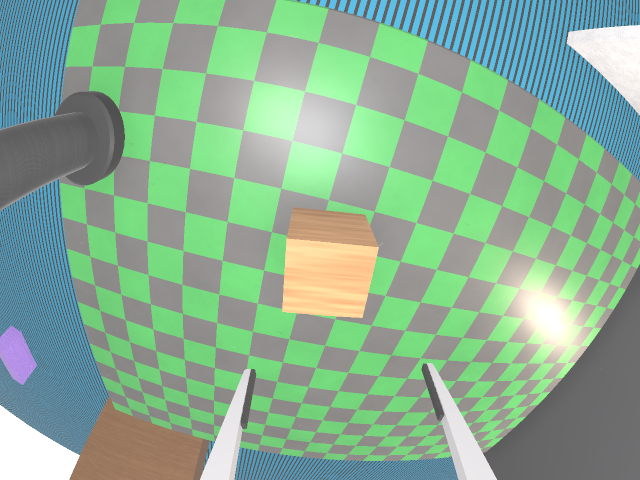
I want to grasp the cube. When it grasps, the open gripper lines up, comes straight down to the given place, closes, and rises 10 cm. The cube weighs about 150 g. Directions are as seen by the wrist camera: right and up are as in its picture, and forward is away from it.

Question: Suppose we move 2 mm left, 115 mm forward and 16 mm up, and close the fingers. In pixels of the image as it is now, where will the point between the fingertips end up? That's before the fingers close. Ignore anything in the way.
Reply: (329, 297)

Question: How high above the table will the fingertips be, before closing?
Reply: 35 mm

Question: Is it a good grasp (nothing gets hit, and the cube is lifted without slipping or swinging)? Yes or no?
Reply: No
